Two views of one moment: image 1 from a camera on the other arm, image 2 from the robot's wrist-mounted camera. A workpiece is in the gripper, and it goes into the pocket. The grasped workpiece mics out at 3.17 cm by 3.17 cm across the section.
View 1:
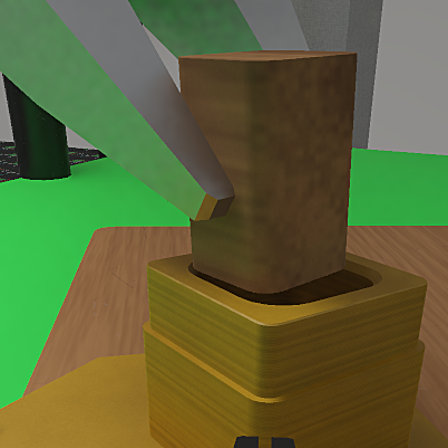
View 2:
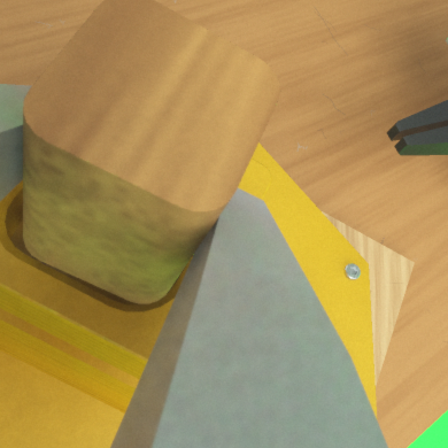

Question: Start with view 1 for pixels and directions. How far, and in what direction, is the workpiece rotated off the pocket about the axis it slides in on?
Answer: 4 degrees counterclockwise
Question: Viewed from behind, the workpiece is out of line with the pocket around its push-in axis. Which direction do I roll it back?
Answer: Clockwise
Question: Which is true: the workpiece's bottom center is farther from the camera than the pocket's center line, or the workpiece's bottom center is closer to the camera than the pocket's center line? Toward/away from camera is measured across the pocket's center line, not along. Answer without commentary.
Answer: Farther
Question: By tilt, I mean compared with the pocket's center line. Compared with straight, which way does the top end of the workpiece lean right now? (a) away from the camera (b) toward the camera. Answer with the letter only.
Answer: b
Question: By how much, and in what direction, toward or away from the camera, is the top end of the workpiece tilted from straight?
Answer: 2° toward the camera
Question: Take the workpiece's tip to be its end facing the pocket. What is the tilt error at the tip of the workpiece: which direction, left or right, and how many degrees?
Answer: Right, 2°
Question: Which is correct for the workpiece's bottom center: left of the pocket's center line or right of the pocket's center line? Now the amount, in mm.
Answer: Left, 4 mm
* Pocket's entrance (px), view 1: (284, 271)
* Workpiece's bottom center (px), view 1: (268, 265)
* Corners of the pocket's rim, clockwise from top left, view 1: (181, 264), (292, 243), (390, 278), (273, 308)
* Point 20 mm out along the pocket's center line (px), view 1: (288, 191)
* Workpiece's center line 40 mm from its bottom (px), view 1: (267, 95)
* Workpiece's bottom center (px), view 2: (123, 217)
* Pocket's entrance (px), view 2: (121, 201)
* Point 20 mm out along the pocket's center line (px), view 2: (130, 156)
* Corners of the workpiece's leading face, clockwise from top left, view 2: (92, 129), (217, 192), (158, 314), (9, 247)
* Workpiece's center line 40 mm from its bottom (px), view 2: (156, 122)
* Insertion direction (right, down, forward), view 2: [-0.35, 0.49, 0.80]
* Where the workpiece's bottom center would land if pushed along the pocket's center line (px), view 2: (122, 219)
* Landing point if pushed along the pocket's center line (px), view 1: (268, 269)
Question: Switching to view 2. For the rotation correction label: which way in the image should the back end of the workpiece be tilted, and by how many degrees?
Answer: Left, 3°
